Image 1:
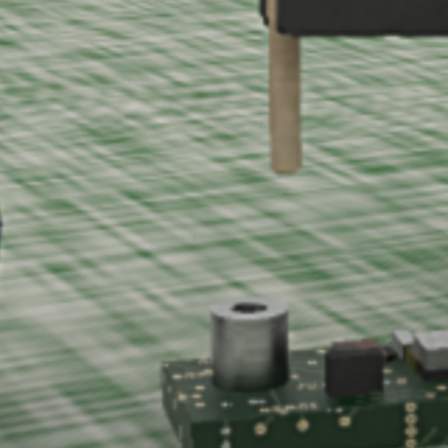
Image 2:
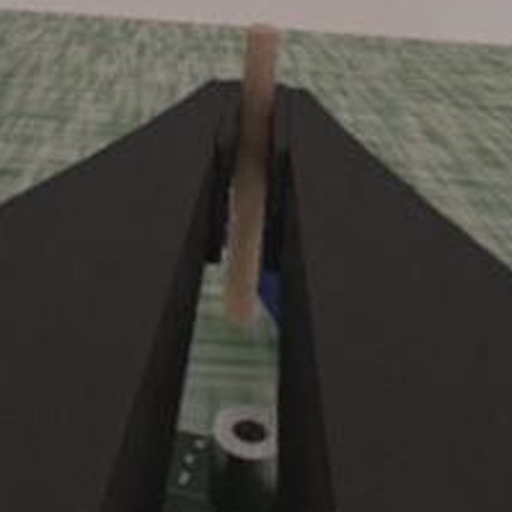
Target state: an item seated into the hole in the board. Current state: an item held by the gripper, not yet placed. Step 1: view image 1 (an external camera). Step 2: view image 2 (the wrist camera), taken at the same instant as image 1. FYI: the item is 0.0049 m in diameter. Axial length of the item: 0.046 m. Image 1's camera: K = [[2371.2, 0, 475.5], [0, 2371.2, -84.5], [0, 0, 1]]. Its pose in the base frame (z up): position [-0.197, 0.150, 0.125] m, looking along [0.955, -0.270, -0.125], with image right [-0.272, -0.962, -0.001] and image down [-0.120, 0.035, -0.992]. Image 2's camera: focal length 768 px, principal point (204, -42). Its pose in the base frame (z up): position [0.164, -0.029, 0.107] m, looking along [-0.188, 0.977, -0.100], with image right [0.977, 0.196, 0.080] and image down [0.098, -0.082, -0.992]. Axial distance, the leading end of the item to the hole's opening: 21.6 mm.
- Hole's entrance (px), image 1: (249, 307)
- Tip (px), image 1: (285, 172)
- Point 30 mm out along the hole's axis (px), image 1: (246, 117)
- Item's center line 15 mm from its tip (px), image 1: (284, 76)
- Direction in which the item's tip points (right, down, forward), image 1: [0.00, 0.99, 0.13]
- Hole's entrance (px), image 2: (250, 430)
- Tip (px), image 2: (237, 318)
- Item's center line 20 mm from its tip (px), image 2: (248, 193)
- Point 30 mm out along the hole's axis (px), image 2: (266, 254)
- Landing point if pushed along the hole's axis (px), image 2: (225, 449)
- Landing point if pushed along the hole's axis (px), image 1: (287, 310)
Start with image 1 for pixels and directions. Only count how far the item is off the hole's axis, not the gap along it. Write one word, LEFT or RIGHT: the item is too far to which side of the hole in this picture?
RIGHT
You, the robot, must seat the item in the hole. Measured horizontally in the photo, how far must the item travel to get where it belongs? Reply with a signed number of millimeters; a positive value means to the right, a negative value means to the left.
-5.9 mm
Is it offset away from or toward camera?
Toward
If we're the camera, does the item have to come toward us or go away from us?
away from us
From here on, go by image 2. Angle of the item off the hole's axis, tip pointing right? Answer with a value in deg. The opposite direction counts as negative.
0
